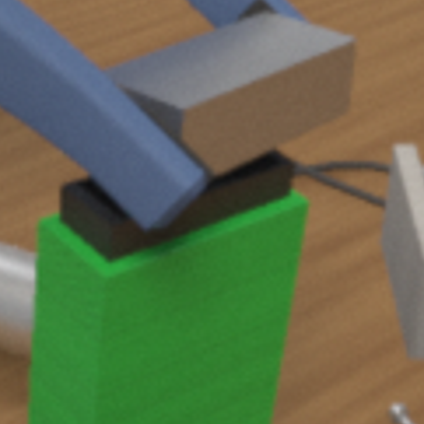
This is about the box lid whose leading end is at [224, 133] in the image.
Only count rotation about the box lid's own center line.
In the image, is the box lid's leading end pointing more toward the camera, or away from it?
away
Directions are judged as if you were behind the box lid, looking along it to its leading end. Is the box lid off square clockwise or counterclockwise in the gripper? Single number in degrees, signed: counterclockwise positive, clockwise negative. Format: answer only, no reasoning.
-17
